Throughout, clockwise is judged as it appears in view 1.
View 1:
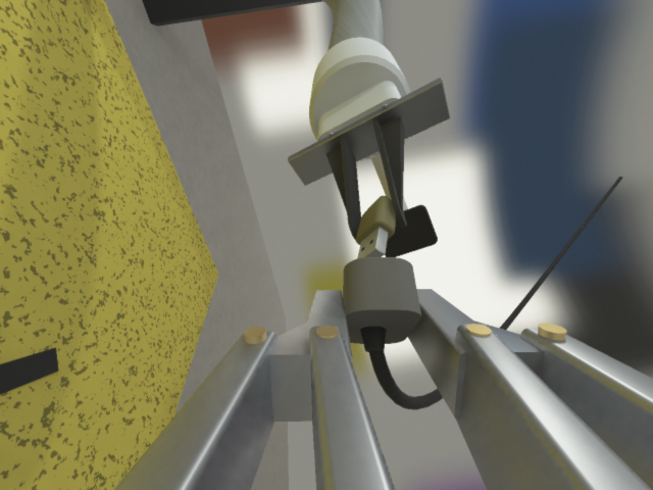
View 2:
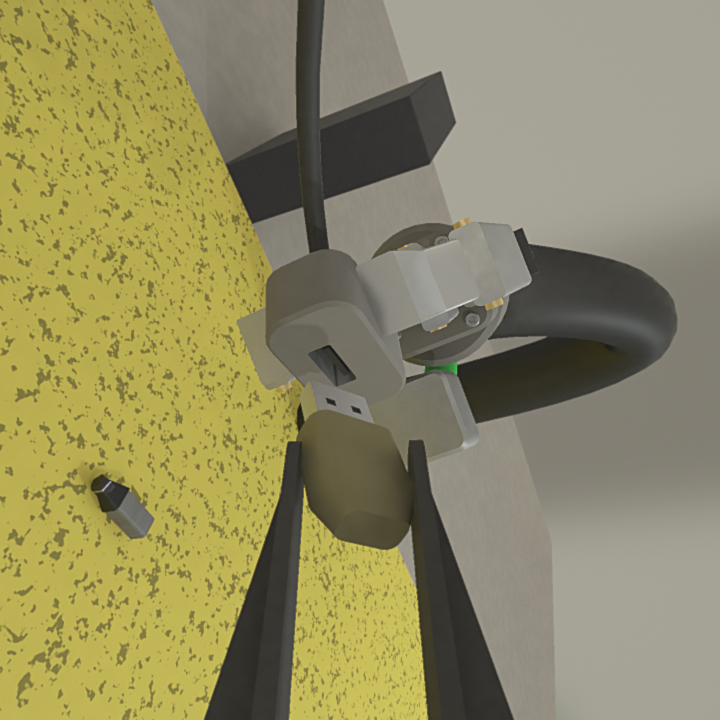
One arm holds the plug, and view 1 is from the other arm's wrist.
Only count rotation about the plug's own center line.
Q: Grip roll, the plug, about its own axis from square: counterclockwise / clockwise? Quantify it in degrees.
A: counterclockwise, 30°
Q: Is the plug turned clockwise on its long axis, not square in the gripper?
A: no
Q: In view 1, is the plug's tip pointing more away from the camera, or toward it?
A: toward
